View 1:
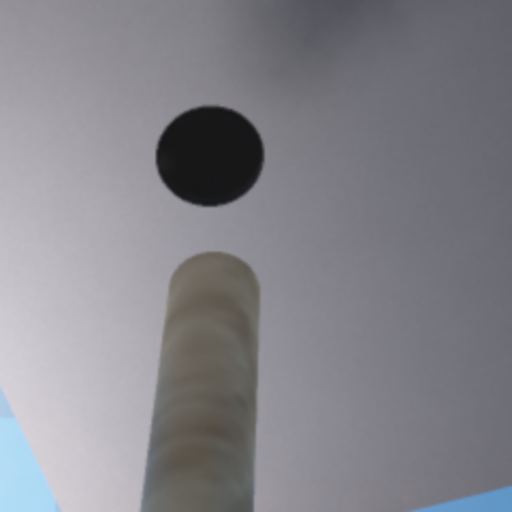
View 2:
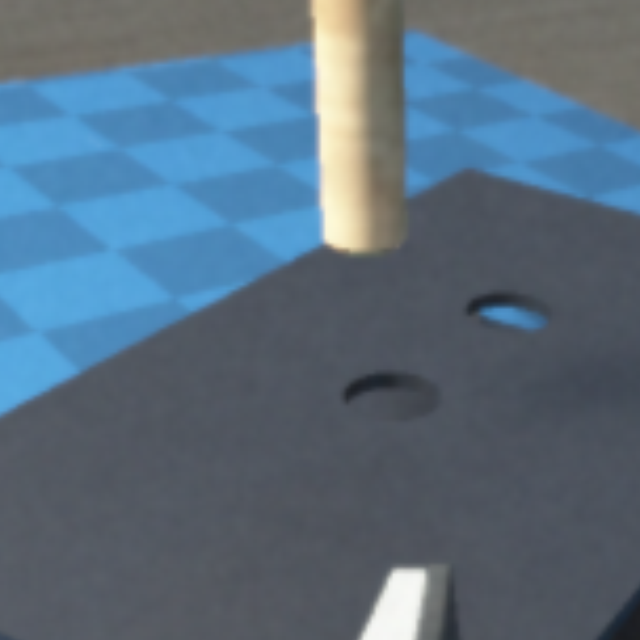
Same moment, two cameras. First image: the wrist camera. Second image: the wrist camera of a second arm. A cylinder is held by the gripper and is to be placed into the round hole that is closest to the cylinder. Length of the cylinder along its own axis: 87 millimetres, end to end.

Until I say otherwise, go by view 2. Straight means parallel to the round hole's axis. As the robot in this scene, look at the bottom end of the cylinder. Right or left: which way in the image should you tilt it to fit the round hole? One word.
left

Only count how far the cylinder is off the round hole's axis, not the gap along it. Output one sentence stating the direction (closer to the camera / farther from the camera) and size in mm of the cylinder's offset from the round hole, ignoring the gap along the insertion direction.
The cylinder is 3.2 mm closer to the camera.

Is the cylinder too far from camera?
No

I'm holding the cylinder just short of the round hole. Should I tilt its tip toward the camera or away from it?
Away from the camera.

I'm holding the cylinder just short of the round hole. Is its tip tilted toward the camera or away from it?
Toward the camera.
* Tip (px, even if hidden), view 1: [214, 285]
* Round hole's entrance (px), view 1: [210, 157]
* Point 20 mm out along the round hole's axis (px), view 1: [213, 228]
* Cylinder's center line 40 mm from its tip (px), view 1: [198, 487]
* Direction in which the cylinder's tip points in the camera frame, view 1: [0.06, -0.61, 0.79]
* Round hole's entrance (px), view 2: [392, 395]
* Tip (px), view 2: [366, 247]
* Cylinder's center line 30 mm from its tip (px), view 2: [359, 23]
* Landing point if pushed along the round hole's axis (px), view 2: [365, 406]
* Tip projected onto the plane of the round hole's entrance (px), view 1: [210, 192]
